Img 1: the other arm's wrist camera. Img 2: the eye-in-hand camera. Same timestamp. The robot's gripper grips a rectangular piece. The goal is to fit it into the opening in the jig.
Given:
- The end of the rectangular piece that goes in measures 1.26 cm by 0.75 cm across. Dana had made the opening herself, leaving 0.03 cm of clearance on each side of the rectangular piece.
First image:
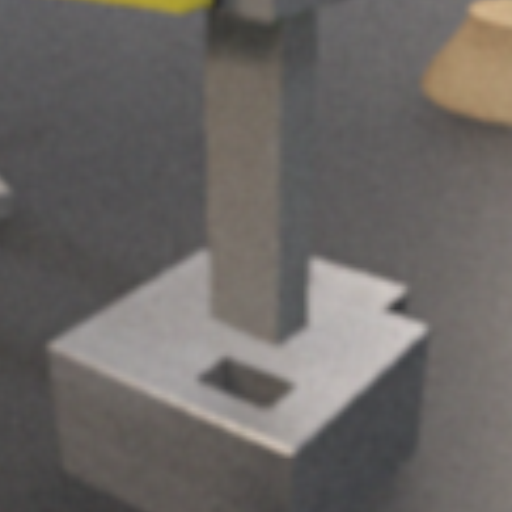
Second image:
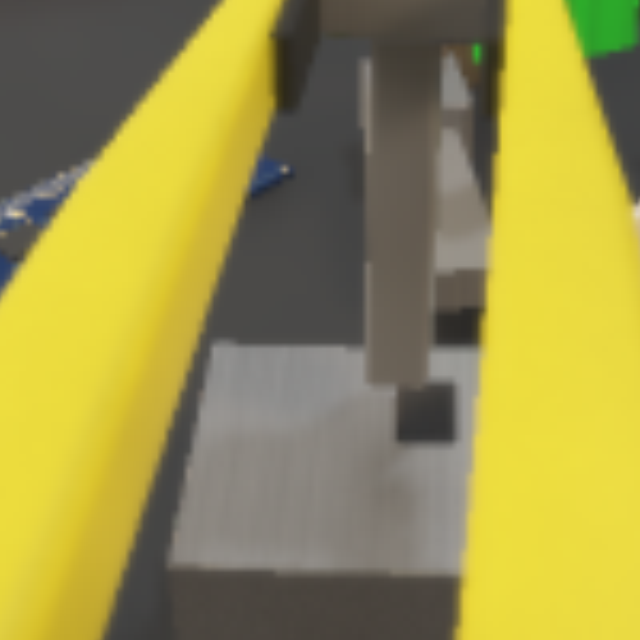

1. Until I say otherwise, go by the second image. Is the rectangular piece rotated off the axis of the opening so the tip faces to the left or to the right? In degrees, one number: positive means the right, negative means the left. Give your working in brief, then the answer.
Tip at [399, 357]
30 mm back along its center line: [405, 146]
If it were straight, that would be at [399, 147]
The difference has a component of 5.9 px to the right
At about 8.65 px/mm, that's 5.9 / 8.65 = 0.7 mm
Its tail end leans asin(0.7 / 30) = 1° that way, so its tip points to the left
Answer: -1
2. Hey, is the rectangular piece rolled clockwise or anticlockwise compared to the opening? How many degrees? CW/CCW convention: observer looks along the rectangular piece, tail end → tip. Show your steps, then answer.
Across its tip, its midline runs from [369, 355] to [429, 360]
Matched to the opening, that would run from [369, 356] to [429, 358]
So it's rolled about 4° clockwise
Answer: 4° clockwise
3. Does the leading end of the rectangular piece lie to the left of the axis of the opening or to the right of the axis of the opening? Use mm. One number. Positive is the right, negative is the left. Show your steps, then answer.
Tip at [399, 357], opening at [426, 411]
Gap along the axis ≈ 8.6 mm
Pushed straight in, it lands at [399, 412]
Its miss has a component of 27.0 px to the left
Scale that way ≈ 7.9 px/mm
Offset = 27.0 / 7.9 = 3.4 mm
Answer: -3.4
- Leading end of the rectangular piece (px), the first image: [259, 321]
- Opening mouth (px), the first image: [245, 382]
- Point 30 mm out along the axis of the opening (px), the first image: [245, 192]
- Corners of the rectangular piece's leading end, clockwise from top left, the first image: [208, 316], [242, 295], [311, 325], [277, 348]
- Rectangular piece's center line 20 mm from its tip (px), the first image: [259, 194]
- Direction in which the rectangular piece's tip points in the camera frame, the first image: [-0.03, 0.89, 0.46]
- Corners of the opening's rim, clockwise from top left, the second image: [395, 380], [457, 381], [458, 444], [393, 443]
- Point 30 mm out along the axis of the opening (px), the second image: [428, 211]
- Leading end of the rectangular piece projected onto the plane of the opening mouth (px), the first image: [259, 371]
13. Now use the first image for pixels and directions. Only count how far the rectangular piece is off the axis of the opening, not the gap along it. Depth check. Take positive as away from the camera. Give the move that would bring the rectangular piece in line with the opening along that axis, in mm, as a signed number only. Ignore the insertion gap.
-2.9
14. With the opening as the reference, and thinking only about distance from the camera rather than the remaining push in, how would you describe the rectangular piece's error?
Further from the camera than the target
